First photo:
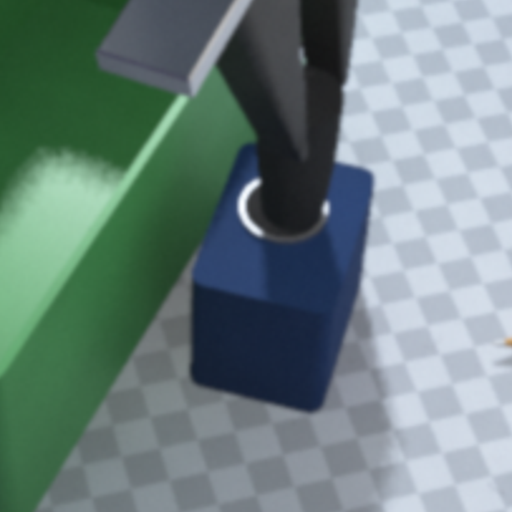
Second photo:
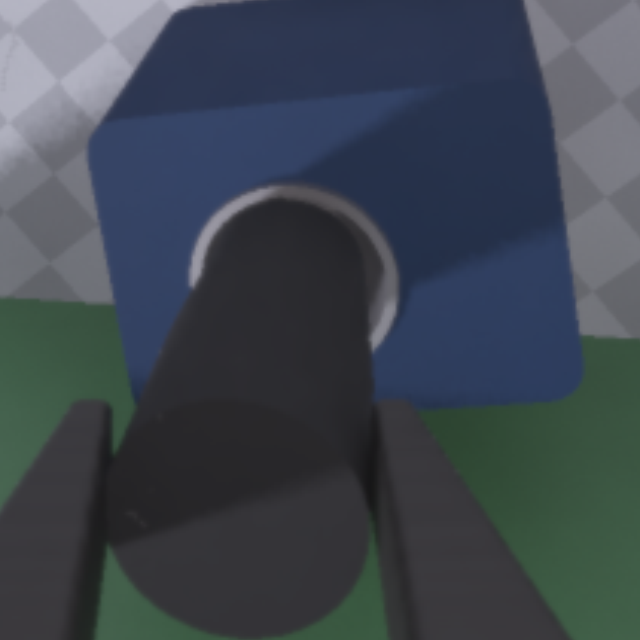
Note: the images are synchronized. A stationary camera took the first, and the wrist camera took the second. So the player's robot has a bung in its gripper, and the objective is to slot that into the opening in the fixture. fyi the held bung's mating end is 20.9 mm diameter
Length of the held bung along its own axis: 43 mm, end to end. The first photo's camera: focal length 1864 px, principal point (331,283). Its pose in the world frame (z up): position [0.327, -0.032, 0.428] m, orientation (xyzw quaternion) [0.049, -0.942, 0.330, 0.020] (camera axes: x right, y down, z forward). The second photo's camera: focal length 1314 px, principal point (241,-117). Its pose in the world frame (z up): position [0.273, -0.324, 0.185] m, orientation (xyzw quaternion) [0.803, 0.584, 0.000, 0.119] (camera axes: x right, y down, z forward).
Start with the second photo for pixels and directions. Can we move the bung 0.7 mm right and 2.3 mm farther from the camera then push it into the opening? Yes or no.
Yes. It's already straight, so go ahead.
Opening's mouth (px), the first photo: (283,207)
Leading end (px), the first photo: (292,206)
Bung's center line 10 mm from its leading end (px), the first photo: (294,182)
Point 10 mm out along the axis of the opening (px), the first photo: (285,182)
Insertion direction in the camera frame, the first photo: [-0.07, 0.62, 0.78]
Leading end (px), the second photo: (289,269)
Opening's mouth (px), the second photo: (293,284)
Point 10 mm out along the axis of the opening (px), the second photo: (283,329)
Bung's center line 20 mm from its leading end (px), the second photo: (268,367)
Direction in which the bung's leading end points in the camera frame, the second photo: [0.14, -0.20, 0.97]
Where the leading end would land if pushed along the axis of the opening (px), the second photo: (290,264)
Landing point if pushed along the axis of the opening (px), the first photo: (292,209)

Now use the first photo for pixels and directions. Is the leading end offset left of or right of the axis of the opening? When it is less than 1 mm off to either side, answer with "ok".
Right

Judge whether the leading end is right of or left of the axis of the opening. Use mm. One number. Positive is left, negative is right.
-2.3
